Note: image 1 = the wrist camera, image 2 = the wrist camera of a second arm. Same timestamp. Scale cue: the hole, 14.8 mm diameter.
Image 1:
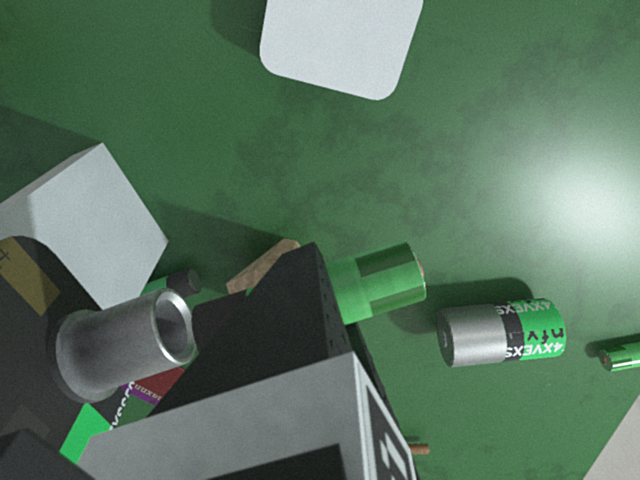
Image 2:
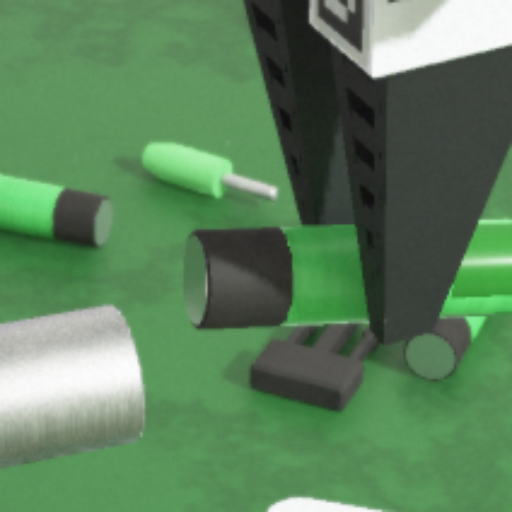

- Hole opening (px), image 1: (176, 324)
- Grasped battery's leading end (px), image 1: (203, 335)
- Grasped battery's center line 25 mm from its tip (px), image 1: (308, 302)
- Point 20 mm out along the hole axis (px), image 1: (246, 300)
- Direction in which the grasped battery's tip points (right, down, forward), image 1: [-0.95, 0.30, 0.01]
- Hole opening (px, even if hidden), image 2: (123, 373)
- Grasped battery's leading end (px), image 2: (194, 280)
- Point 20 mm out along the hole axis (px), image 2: (249, 350)
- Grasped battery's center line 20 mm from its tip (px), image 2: (324, 275)
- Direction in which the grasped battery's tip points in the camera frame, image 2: [-0.97, 0.09, -0.24]
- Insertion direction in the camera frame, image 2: [-0.94, 0.22, -0.25]
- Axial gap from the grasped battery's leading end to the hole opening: 11.9 mm
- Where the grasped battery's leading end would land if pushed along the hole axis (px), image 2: (117, 294)
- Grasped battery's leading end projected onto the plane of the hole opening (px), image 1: (157, 351)

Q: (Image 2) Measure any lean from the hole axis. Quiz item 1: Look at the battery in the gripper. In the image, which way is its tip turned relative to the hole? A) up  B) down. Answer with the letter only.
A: A

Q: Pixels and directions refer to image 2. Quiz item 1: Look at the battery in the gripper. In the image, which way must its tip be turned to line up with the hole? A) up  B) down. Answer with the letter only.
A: B

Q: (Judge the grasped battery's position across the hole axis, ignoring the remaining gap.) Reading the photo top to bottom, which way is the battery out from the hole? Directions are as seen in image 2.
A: Toward the top

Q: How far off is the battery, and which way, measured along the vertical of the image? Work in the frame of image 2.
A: 11.4 mm toward the top

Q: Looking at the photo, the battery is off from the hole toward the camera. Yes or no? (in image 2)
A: Yes

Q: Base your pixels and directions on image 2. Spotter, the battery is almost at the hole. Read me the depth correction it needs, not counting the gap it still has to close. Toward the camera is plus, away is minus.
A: -4.3 mm
